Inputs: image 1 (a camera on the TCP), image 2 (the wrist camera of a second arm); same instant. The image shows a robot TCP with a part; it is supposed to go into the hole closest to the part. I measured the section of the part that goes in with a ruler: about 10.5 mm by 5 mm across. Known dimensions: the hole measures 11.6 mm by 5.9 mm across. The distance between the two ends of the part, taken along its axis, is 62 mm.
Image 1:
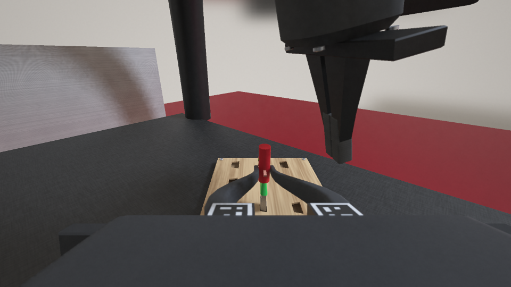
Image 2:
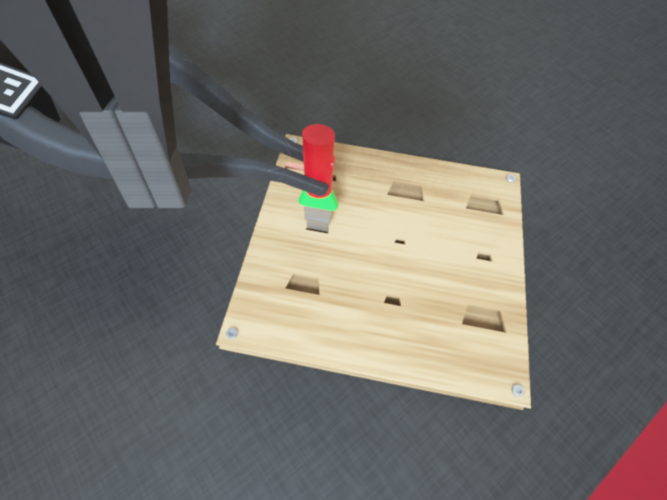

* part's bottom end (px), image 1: (263, 207)
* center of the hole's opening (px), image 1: (263, 207)
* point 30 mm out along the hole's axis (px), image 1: (263, 180)
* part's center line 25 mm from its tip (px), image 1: (263, 184)
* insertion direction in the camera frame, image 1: [0.00, 0.92, 0.39]
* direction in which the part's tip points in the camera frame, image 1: [0.00, 0.92, 0.39]
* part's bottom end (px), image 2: (318, 225)
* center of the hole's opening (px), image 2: (318, 226)
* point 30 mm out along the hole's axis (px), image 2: (318, 189)
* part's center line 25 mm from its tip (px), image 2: (318, 196)
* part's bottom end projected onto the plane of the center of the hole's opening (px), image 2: (318, 226)
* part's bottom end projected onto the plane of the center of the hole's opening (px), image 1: (262, 207)
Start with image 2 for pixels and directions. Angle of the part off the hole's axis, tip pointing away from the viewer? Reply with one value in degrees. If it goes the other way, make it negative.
0
